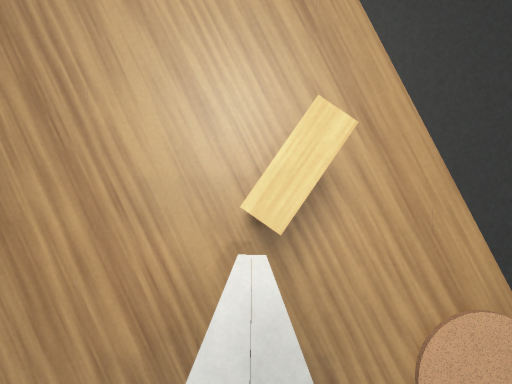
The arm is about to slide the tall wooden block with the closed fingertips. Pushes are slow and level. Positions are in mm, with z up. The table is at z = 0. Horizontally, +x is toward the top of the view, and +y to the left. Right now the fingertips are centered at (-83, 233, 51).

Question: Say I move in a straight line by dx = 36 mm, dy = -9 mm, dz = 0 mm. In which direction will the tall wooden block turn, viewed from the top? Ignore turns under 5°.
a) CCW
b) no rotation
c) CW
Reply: c

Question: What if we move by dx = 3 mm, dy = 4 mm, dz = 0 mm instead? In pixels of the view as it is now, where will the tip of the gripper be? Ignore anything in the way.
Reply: (243, 259)

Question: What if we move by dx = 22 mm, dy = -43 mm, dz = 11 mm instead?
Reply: (347, 221)

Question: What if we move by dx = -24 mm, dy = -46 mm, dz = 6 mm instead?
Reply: (351, 320)
